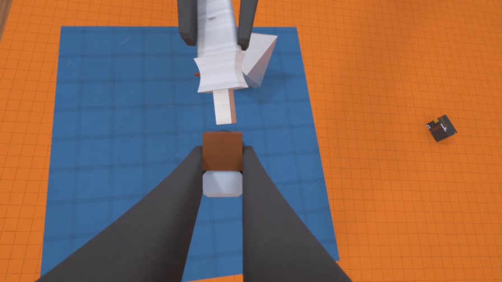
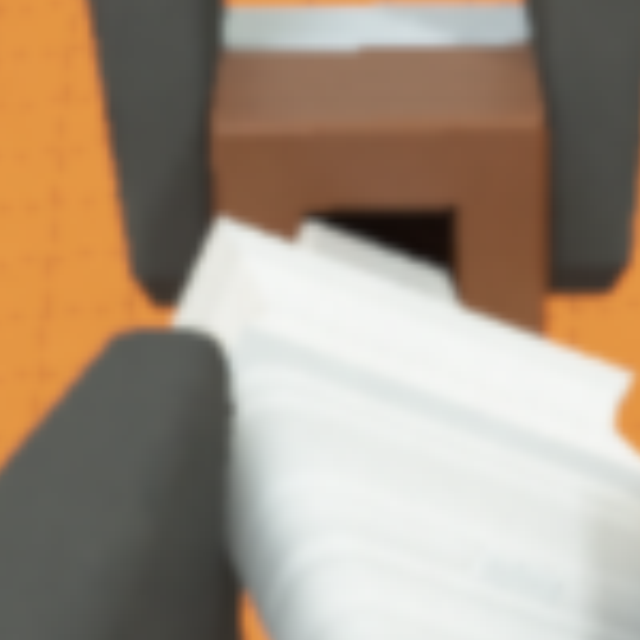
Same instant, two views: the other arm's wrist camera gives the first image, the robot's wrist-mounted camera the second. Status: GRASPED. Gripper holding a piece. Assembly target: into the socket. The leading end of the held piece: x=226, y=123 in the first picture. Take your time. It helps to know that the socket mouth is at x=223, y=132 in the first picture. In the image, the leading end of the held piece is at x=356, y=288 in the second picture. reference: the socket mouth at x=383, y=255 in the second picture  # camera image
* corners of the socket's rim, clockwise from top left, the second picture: x=304, y=210, x=458, y=206, x=460, y=300, x=307, y=305

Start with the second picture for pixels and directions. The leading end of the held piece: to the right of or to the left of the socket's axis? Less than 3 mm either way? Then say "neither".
neither

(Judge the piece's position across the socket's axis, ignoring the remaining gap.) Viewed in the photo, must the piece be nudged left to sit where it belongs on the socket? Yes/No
No
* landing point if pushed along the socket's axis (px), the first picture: x=226, y=131
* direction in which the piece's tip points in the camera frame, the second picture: [-0.23, -0.30, 0.93]
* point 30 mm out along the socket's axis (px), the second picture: x=390, y=502
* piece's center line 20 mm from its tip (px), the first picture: x=220, y=70
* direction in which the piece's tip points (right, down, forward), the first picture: [0.10, 0.99, 0.08]
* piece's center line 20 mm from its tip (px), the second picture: x=412, y=450

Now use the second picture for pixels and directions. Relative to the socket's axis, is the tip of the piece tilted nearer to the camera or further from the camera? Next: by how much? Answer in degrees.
0°
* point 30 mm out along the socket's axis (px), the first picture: x=223, y=51

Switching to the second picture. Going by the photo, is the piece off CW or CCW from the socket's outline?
It's off 25° CW.
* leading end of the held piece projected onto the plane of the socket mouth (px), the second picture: x=356, y=266
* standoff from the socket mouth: 3.2 mm

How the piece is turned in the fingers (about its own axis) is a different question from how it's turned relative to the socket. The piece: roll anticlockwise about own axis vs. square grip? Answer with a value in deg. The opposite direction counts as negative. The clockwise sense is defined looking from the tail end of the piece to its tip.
-25

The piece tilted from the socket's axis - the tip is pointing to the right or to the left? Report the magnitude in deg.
6° left
